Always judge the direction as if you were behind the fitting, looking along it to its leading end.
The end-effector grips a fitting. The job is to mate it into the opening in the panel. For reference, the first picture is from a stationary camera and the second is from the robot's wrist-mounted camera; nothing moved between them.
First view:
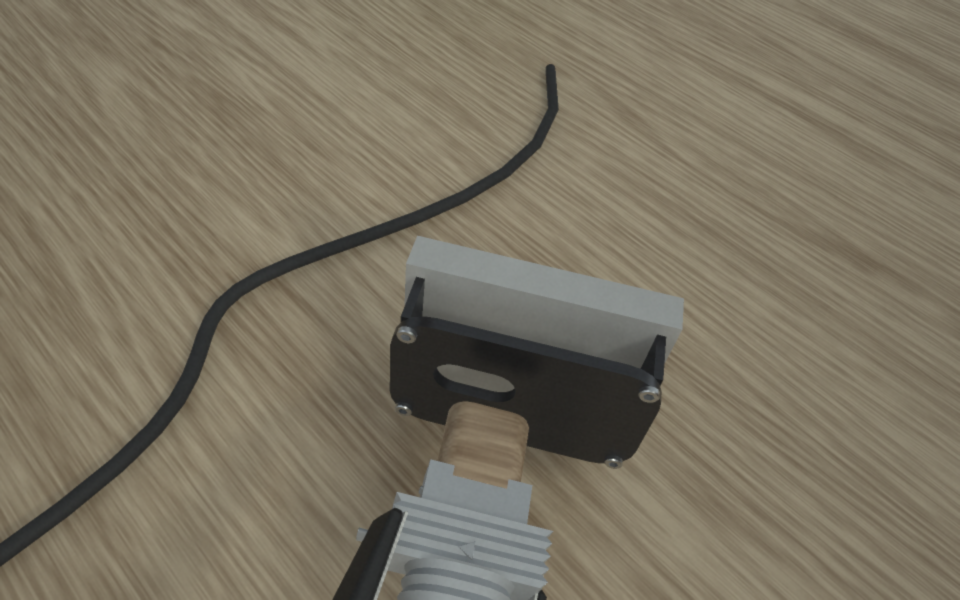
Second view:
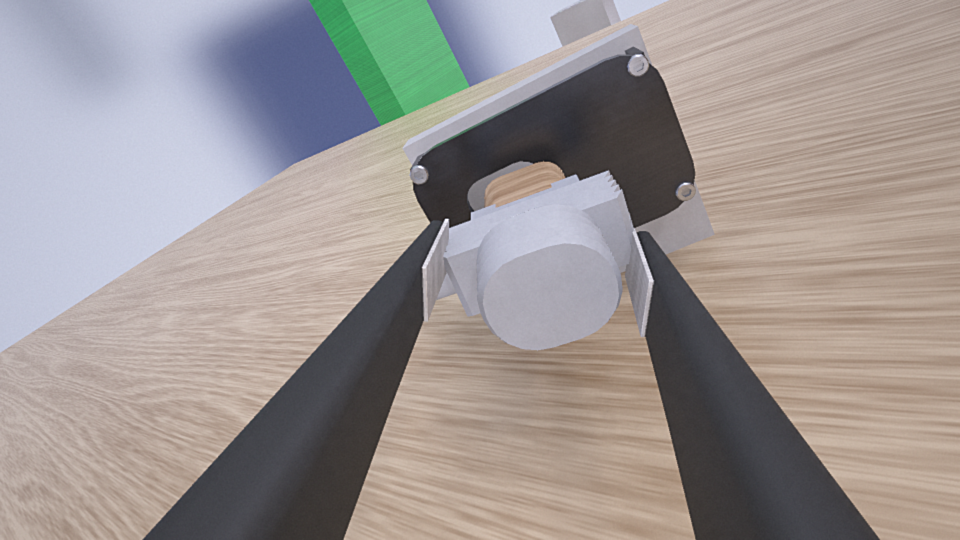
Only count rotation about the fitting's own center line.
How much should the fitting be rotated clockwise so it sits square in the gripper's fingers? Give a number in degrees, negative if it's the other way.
+21

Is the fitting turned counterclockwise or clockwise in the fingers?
counterclockwise
